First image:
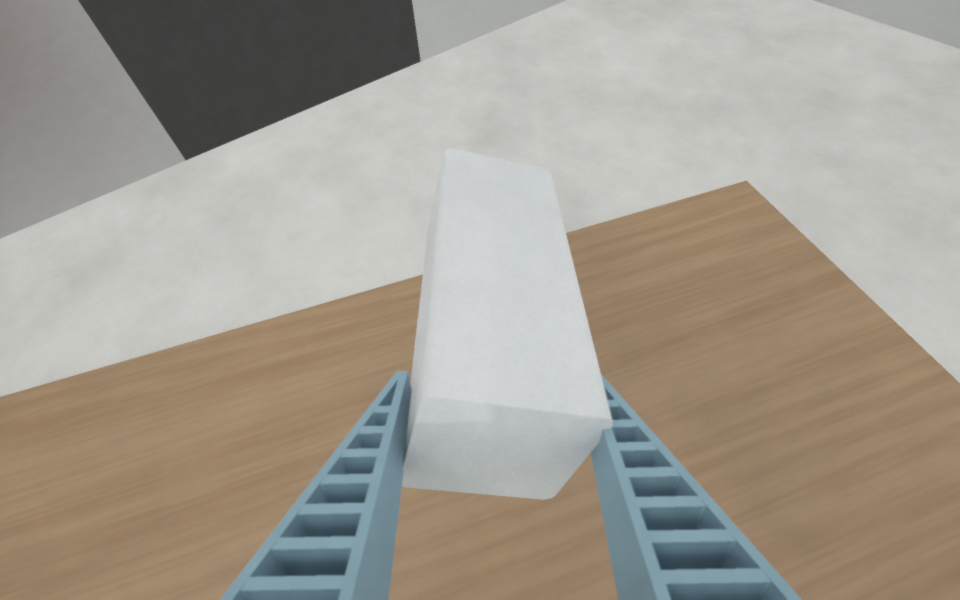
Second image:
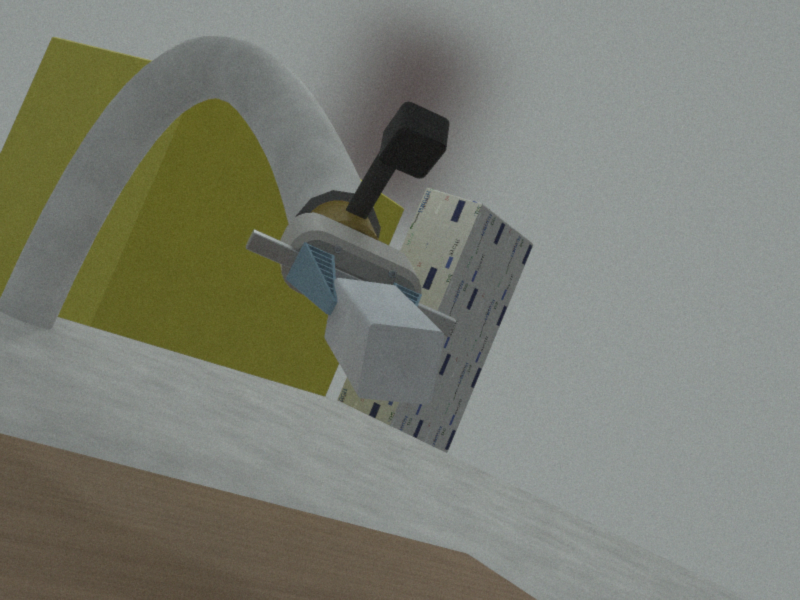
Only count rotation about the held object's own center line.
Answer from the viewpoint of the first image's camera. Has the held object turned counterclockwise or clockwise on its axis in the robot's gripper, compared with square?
Clockwise

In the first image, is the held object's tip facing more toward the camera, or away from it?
Away

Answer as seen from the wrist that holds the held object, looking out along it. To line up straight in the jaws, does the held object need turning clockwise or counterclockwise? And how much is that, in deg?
16 degrees counterclockwise

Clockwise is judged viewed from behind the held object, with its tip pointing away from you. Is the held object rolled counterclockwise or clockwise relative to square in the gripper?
Clockwise
